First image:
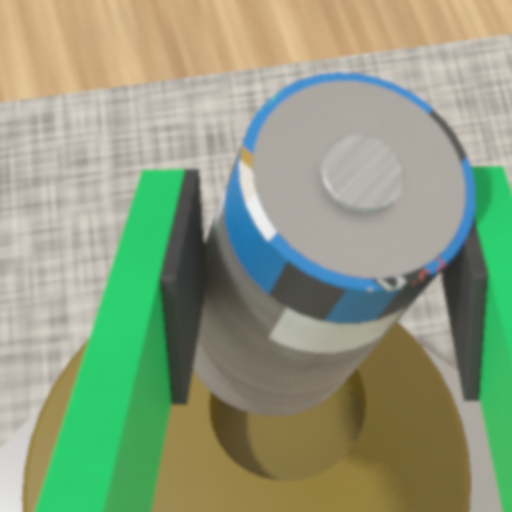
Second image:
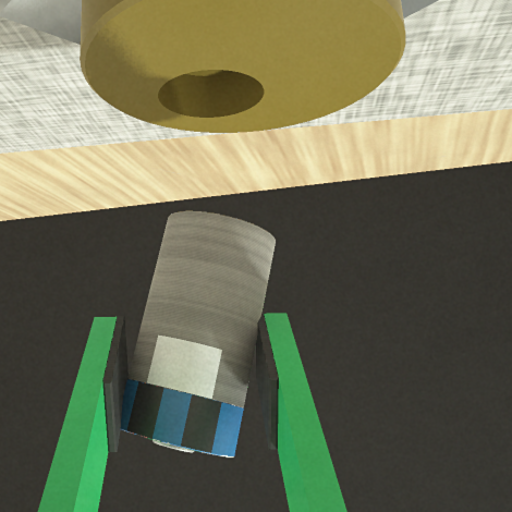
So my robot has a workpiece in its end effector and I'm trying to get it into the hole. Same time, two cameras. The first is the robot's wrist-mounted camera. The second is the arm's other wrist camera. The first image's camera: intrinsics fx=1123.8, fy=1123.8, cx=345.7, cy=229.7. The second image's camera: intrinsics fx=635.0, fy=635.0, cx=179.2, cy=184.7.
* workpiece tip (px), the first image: (270, 327)
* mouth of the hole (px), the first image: (287, 402)
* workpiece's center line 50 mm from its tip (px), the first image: (340, 210)
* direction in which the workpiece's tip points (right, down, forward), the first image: [-0.26, 0.41, 0.87]
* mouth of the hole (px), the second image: (210, 95)
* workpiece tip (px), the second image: (221, 229)
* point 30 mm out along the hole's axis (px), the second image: (214, 183)
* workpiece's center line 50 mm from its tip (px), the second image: (183, 400)
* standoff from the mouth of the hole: 44.6 mm
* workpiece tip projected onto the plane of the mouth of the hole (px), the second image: (216, 95)
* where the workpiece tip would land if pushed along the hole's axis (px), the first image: (279, 401)
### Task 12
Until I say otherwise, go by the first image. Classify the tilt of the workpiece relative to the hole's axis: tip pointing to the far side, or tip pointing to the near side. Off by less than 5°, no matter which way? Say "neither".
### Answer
neither
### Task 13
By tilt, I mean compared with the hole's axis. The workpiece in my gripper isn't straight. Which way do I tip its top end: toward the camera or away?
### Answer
Away from the camera.
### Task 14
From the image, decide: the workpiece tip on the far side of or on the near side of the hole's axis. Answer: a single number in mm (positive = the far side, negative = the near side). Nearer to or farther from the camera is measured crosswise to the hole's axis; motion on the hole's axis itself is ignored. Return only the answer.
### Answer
0.6
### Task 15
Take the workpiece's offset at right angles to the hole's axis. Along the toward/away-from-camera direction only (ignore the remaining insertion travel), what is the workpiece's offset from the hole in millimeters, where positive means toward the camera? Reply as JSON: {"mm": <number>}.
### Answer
{"mm": -0.6}
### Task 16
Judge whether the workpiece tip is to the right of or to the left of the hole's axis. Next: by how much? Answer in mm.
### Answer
left, 1.6 mm
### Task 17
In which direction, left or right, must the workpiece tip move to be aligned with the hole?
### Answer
right
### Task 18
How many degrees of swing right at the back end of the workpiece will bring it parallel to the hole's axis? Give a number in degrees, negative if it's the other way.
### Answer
-14.1
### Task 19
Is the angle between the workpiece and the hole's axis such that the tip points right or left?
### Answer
left
